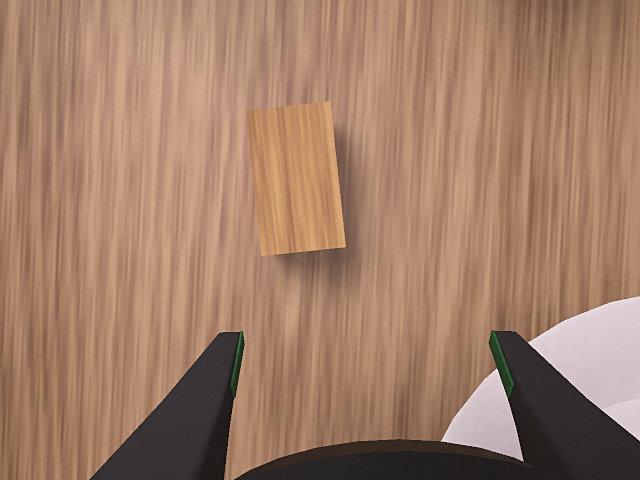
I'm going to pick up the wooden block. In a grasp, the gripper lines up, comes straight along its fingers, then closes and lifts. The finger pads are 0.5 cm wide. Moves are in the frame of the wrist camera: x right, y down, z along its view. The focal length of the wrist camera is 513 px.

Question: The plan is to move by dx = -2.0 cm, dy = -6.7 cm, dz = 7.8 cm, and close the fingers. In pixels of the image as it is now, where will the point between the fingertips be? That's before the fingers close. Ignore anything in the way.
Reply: [301, 143]

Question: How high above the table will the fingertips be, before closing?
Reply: 1.2 cm

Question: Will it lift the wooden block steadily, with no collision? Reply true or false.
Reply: true

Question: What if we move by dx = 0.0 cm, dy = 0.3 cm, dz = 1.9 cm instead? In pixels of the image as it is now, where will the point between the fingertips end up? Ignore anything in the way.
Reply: [360, 334]

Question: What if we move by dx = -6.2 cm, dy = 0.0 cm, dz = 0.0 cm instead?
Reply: [135, 336]
